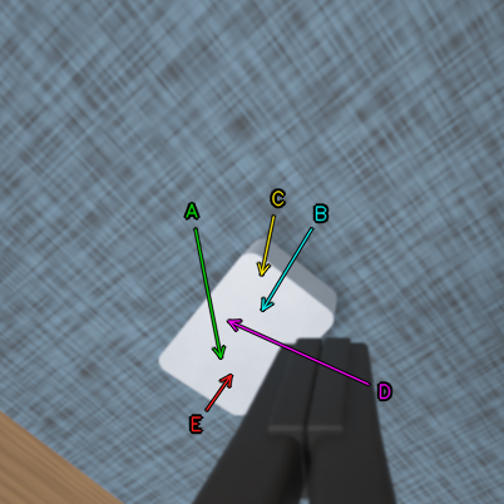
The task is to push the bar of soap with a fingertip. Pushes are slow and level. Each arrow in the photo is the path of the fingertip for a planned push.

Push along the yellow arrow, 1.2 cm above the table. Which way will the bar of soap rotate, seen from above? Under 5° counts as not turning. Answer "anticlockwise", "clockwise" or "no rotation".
no rotation
